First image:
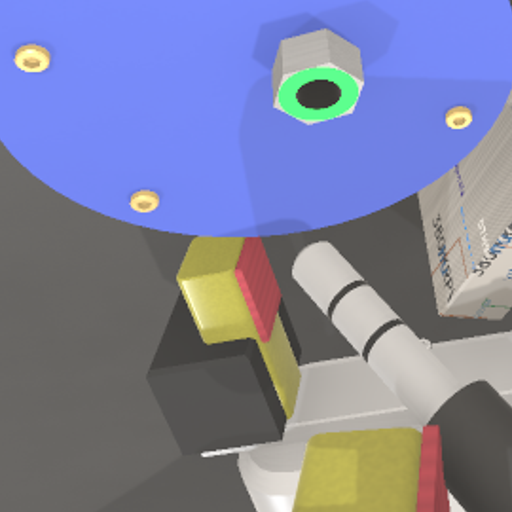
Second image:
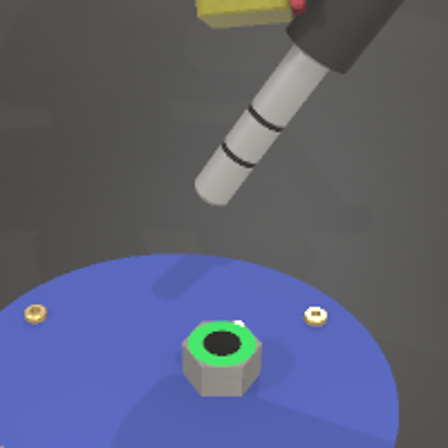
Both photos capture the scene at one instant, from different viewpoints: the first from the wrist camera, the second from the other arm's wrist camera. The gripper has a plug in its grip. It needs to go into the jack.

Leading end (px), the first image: (308, 256)
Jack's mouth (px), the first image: (318, 94)
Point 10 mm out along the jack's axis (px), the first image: (323, 144)
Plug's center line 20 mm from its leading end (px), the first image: (401, 359)
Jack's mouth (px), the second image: (222, 343)
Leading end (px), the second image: (208, 195)
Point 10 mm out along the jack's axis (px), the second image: (223, 299)
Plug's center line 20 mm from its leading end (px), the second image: (278, 101)
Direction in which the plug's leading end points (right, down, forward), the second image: [-0.55, 0.63, 0.55]
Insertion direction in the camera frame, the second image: [-0.04, 0.76, 0.65]
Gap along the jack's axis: 3.0 cm
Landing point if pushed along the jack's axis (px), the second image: (206, 335)
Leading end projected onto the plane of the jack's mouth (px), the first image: (297, 90)
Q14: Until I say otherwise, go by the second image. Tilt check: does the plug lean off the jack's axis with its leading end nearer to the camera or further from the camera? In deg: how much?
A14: 1 degree further
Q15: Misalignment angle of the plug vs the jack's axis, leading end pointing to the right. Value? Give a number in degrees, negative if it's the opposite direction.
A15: -31
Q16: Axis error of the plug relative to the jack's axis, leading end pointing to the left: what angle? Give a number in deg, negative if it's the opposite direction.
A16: +31
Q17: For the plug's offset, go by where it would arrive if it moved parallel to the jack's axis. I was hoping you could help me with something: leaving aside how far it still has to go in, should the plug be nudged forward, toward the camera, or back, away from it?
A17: forward
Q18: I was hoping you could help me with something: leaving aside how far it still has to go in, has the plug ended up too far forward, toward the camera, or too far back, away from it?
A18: back
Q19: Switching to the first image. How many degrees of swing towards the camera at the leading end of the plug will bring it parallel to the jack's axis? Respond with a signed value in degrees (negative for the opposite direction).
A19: +7
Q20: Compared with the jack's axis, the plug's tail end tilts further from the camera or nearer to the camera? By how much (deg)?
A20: 7 degrees nearer
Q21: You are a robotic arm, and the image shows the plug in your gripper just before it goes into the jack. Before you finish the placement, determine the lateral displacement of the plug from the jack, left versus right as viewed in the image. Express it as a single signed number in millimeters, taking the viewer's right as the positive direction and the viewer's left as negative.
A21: -3 mm
